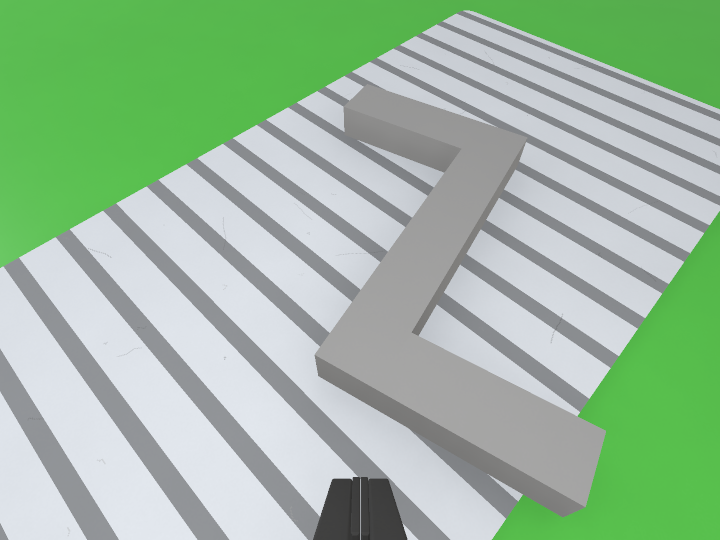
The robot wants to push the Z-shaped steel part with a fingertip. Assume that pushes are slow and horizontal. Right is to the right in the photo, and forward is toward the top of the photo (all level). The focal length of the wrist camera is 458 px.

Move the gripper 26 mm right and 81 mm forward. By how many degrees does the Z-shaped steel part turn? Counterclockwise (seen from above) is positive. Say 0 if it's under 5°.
0

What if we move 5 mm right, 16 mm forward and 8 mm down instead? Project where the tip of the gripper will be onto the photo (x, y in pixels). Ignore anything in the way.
(375, 445)

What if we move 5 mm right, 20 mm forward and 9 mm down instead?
(374, 432)

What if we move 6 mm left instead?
(339, 493)
